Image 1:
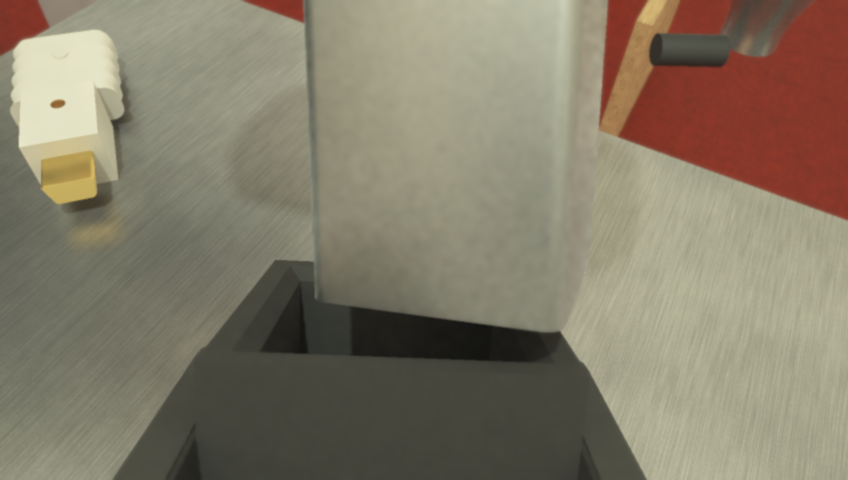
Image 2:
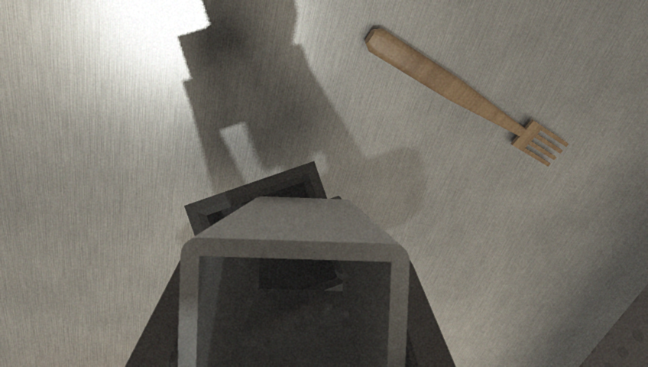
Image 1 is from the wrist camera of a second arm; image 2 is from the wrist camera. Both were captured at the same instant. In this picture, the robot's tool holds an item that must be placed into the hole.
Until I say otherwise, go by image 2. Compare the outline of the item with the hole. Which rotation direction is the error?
Clockwise

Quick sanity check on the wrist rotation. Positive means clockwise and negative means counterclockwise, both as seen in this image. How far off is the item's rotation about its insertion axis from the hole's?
21°

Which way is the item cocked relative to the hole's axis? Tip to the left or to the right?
Right

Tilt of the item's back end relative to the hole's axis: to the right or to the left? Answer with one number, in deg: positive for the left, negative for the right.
2

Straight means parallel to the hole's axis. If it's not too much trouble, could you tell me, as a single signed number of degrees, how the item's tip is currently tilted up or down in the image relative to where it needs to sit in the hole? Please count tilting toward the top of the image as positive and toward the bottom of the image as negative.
+2°

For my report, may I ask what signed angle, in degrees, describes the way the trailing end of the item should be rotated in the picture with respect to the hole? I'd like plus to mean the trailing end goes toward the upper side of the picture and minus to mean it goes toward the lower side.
+2°
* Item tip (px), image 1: (464, 277)
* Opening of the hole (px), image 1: (397, 305)
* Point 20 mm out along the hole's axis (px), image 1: (404, 160)
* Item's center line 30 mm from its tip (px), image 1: (469, 42)
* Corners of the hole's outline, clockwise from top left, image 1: (300, 269), (496, 277), (534, 355), (253, 345)
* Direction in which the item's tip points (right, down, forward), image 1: [-0.01, 0.97, 0.25]
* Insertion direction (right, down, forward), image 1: [-0.06, 0.97, 0.22]
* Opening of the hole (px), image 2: (272, 247)
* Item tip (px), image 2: (302, 248)
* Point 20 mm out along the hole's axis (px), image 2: (269, 257)
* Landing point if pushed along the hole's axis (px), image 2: (301, 245)
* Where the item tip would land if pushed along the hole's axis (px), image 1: (461, 314)

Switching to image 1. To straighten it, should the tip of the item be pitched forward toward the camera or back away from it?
The tip should be pitched forward toward the camera.

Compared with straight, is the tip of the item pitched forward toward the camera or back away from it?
The tip is pitched back away from the camera.
